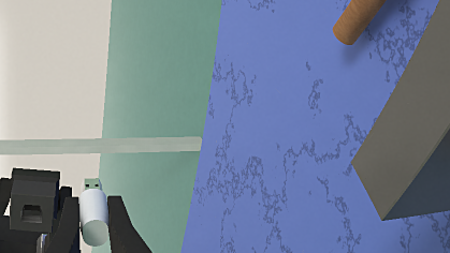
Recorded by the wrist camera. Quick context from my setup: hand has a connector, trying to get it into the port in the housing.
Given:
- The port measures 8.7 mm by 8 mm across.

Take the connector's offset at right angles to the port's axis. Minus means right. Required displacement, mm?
23.1 mm

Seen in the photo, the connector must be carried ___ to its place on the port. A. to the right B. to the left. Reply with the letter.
B

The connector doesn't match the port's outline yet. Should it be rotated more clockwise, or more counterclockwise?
It should be rotated more clockwise.

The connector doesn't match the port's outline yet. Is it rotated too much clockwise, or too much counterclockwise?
It's rotated too much counterclockwise.

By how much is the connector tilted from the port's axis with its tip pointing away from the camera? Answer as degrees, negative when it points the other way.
-5

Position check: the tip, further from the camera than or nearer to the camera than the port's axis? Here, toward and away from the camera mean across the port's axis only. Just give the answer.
nearer

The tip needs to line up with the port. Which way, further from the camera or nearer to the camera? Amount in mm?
further, 14.9 mm

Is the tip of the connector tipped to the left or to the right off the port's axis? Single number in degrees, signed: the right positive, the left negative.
-1
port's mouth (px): (31, 213)
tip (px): (91, 186)
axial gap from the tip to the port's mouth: 2.8 mm
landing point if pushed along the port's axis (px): (91, 183)
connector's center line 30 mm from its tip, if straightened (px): (94, 224)
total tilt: 5°
